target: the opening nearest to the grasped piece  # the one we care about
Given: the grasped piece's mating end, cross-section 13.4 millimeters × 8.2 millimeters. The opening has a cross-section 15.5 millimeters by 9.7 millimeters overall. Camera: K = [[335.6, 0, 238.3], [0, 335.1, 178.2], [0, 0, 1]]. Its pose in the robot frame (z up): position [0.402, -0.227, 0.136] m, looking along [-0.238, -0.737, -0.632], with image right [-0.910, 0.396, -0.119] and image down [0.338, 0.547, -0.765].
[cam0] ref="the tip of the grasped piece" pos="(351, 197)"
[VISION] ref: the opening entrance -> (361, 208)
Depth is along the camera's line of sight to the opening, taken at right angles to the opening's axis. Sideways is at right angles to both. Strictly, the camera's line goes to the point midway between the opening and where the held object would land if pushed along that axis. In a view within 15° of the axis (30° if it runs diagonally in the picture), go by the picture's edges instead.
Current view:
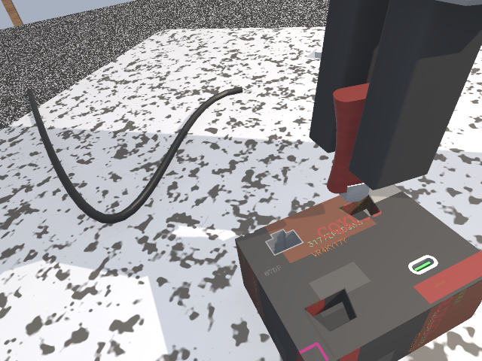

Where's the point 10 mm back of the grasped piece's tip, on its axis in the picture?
(354, 179)
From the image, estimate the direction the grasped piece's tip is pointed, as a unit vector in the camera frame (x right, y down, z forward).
[0.13, 0.71, 0.69]
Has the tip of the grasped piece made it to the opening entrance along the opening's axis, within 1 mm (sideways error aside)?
no
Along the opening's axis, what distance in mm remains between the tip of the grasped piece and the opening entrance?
8.8 mm
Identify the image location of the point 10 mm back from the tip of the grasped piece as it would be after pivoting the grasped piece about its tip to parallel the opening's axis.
(354, 178)
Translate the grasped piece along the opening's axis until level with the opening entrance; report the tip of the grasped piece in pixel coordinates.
(349, 213)
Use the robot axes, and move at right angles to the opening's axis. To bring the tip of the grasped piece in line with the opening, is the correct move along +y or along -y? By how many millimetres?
+y, 0.1 mm
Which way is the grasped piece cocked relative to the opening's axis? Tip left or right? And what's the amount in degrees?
left, 1°
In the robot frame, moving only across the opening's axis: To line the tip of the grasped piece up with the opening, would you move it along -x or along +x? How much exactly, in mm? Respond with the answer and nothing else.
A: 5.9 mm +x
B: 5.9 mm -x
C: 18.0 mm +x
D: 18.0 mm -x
B
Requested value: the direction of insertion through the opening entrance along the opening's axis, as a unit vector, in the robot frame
[0.00, 0.00, -1.00]
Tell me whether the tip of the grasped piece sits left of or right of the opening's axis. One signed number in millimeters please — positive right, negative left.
-4.3
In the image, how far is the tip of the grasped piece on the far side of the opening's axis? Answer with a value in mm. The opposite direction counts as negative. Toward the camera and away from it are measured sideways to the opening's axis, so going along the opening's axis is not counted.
-4.0
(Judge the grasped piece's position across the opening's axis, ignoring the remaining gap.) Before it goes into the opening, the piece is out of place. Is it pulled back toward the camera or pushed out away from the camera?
Pulled back
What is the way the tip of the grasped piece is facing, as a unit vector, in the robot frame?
[-0.04, -0.07, -1.00]
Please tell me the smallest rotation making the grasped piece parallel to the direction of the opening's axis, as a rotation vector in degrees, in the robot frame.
[4, -3, 0]
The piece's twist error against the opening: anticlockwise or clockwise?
The twist error is clockwise.
